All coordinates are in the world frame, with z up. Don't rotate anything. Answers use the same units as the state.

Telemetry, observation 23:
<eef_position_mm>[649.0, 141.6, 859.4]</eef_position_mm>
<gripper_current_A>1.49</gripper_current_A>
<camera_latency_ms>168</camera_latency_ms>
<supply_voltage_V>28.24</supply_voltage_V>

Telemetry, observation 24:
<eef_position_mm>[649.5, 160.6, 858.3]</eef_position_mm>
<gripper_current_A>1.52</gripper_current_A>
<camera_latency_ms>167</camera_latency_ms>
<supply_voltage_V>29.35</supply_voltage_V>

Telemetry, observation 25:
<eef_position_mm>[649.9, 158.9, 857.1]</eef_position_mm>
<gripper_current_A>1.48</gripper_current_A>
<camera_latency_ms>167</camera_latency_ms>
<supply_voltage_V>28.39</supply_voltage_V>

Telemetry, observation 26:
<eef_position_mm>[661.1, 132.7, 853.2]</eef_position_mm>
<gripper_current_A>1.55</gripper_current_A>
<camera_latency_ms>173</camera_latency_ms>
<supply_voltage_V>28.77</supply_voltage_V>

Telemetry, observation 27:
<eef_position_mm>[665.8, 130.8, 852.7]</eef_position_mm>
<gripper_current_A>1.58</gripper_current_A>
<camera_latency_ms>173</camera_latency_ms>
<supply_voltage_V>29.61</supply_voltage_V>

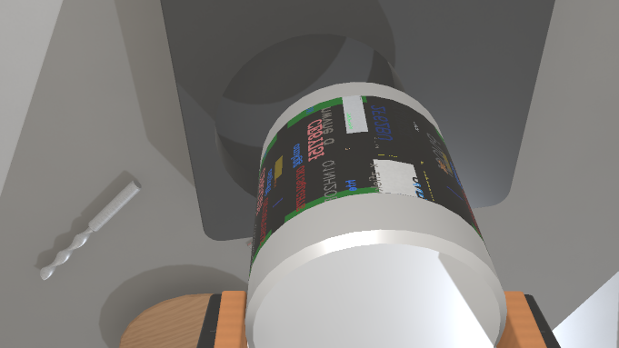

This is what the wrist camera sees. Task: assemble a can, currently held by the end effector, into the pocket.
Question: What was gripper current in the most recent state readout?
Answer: 1.58 A
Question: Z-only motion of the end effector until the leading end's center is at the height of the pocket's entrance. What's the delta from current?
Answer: [0.0, 0.0, -15.8]
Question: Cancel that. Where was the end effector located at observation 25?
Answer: [649.9, 158.9, 857.1]
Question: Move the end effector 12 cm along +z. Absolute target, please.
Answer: [665.8, 130.8, 972.7]
